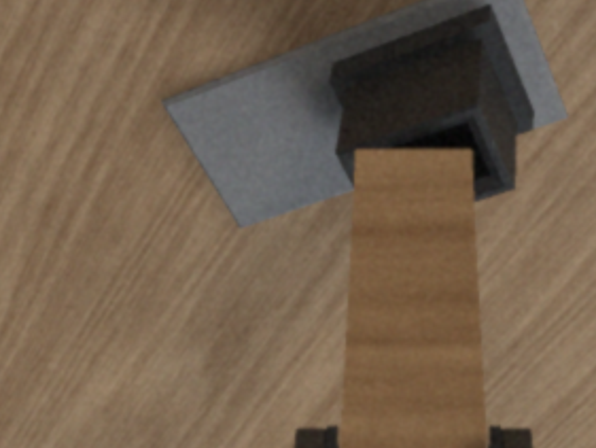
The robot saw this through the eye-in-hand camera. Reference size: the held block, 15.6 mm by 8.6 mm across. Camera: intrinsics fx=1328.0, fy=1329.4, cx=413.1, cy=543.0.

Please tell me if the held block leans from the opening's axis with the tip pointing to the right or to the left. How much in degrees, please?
Left, 3 deg
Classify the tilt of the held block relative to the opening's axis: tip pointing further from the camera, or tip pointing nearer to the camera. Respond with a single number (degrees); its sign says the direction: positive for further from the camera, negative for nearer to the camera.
2
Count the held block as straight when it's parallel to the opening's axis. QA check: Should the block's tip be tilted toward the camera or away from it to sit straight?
The tip should be tilted 2° toward the camera.
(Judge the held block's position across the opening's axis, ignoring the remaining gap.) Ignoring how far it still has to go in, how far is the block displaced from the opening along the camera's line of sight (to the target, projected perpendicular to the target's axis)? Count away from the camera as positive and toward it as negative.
-4 mm
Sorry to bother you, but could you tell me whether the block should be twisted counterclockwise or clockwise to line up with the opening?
Counterclockwise
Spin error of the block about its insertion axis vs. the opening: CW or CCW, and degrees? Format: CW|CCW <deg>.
CW 23
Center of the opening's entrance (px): (425, 172)
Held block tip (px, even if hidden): (413, 175)
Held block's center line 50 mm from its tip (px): (413, 422)
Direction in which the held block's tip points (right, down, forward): [0.00, -0.74, 0.67]
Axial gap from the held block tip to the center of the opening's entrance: 7 mm
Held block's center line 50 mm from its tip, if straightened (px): (385, 430)
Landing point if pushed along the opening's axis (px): (416, 147)
